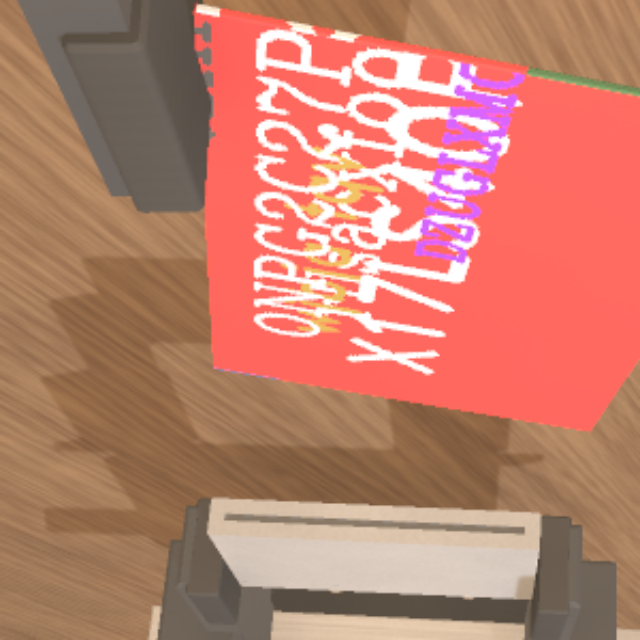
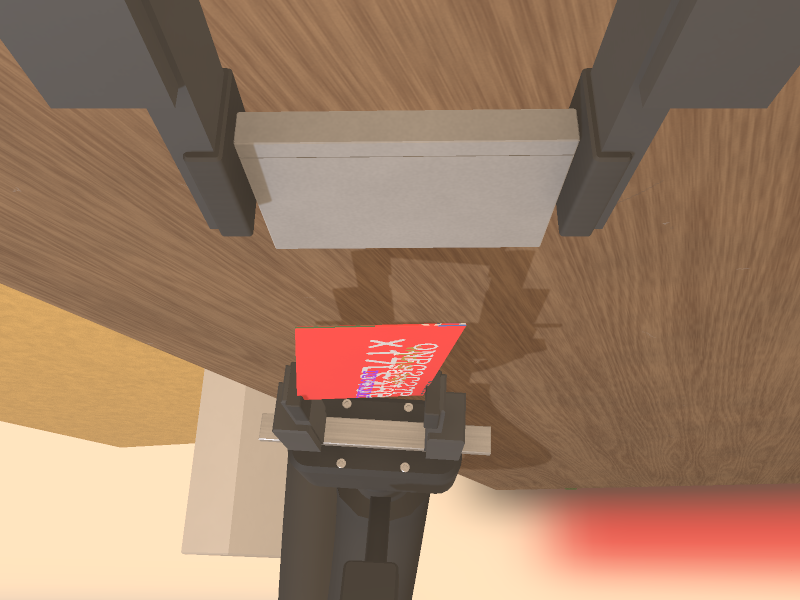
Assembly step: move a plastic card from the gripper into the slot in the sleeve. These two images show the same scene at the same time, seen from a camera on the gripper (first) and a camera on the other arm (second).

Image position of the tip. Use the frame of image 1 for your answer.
(404, 398)

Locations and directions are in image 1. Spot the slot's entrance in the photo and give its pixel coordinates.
(374, 523)

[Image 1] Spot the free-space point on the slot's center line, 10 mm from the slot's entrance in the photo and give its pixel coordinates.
(370, 508)

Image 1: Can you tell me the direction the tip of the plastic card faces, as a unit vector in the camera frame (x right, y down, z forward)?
[-0.15, 0.38, 0.91]

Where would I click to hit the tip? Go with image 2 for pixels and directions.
(382, 325)

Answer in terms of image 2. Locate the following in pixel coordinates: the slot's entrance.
(407, 234)

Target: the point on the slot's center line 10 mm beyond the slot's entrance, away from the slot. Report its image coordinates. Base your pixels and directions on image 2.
(407, 254)

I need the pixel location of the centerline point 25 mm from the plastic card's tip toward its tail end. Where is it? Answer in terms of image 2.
(374, 351)

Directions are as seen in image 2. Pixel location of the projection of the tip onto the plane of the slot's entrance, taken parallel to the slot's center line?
(371, 229)

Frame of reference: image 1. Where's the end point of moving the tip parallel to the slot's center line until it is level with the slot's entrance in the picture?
(420, 519)

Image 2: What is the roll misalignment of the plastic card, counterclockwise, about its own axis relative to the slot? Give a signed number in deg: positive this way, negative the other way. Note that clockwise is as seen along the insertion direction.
-4

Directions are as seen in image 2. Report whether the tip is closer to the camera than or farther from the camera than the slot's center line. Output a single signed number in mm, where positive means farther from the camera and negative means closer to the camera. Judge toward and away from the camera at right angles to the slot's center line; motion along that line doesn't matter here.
+1.7

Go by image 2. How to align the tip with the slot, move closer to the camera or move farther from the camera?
closer

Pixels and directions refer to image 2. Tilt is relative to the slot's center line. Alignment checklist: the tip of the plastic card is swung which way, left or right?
right

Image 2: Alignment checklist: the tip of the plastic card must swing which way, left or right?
left

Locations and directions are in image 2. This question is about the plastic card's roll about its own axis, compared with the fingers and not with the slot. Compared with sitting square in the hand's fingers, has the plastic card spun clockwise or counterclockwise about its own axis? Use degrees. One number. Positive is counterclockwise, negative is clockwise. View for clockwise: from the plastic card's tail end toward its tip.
-8
